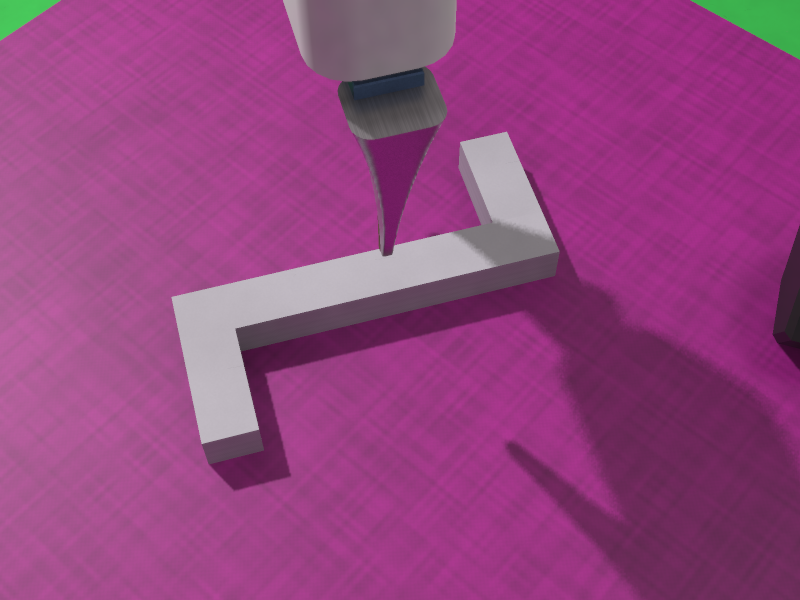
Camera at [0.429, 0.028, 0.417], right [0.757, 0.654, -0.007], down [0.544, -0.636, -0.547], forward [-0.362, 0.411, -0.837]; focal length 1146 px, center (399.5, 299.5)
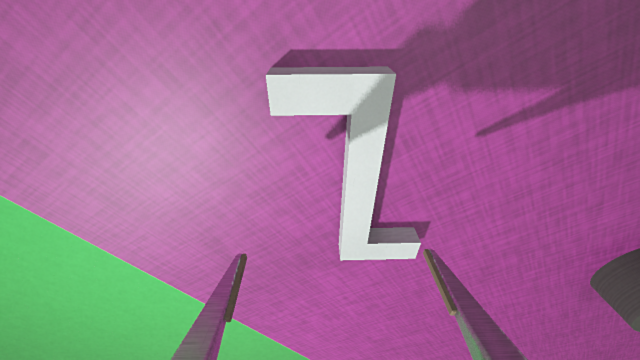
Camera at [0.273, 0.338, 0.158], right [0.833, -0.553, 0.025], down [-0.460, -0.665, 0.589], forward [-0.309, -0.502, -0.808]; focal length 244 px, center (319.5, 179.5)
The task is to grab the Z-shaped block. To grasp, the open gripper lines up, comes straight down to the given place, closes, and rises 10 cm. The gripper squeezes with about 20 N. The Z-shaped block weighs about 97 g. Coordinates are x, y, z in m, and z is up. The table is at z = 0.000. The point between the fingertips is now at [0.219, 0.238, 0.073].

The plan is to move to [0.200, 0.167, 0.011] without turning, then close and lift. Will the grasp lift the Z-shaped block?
No.

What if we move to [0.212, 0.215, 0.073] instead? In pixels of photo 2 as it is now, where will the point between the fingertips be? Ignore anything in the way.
[344, 276]

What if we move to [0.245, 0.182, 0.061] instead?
[410, 267]

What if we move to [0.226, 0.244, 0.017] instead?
[333, 181]
